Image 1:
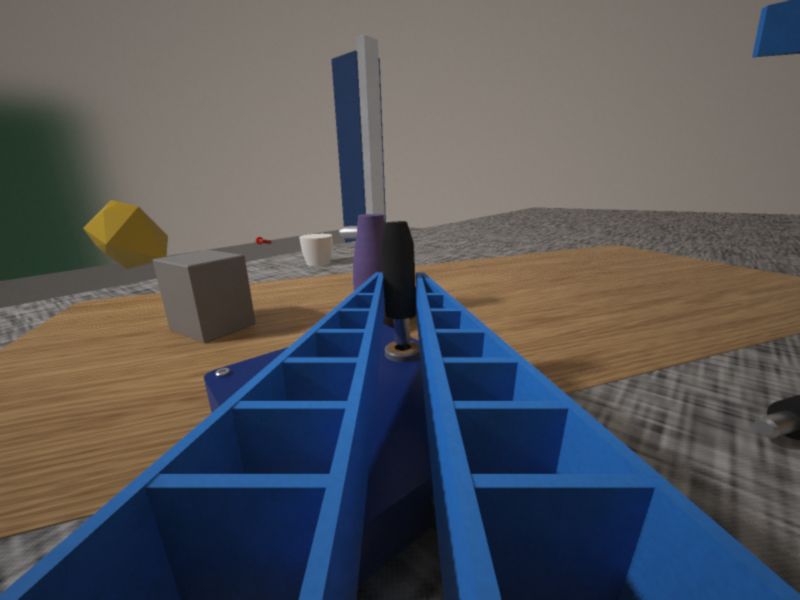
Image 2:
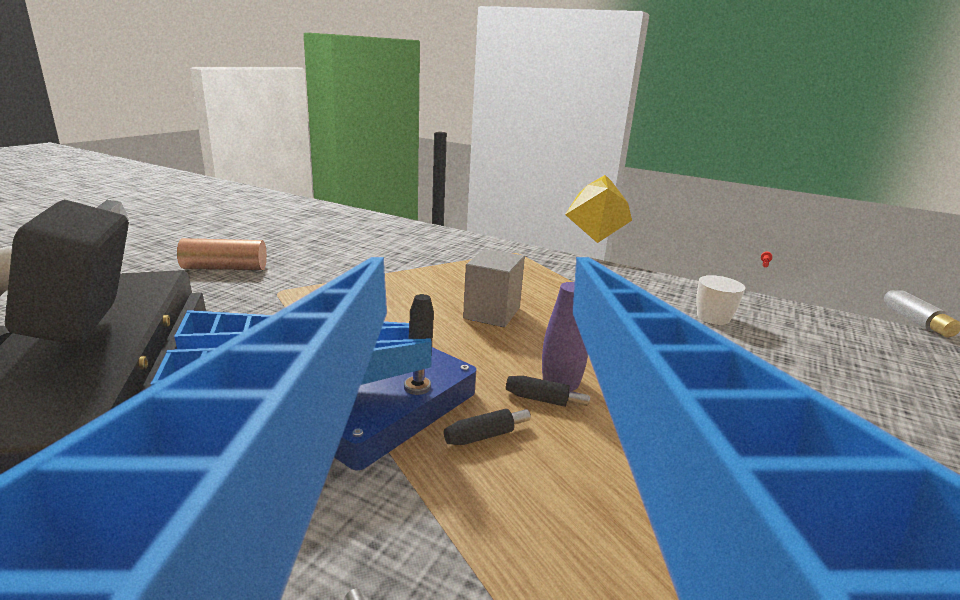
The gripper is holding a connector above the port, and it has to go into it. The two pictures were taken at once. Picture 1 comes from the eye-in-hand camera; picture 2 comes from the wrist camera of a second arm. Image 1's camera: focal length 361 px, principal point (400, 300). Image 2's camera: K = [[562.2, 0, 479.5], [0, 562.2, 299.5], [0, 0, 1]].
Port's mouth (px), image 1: (402, 347)
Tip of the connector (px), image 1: (402, 343)
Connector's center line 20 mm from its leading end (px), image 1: (399, 288)
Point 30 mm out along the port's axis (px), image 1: (400, 264)
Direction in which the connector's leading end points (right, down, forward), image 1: [0.05, 0.96, 0.29]
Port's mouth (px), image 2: (417, 382)
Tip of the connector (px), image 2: (418, 380)
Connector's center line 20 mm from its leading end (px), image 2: (420, 342)
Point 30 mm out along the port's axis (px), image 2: (418, 325)
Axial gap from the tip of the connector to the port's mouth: 1.3 mm
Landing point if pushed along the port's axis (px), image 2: (418, 382)
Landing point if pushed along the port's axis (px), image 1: (402, 346)

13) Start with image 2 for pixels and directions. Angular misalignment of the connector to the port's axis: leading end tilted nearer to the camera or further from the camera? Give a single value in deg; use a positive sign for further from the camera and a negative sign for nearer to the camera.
-2

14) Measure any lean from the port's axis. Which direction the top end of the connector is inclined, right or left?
It is inclined to the right.

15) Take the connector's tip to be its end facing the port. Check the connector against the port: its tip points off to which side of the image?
Left

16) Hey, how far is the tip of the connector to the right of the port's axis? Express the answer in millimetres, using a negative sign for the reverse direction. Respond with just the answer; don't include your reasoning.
0.5
